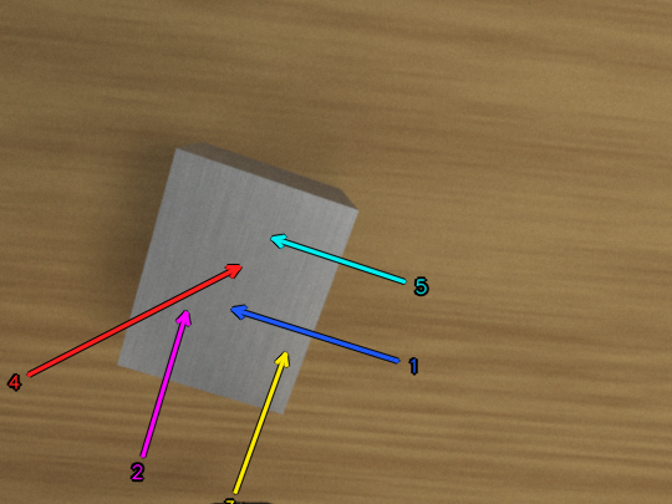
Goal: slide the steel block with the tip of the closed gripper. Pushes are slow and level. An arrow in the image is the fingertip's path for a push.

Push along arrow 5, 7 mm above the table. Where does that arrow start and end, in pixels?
From [404, 281] to [273, 238]

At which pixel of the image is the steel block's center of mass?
[240, 268]

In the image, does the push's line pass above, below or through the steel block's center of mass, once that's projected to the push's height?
Above it

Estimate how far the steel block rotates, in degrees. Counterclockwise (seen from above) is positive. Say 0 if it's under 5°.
24
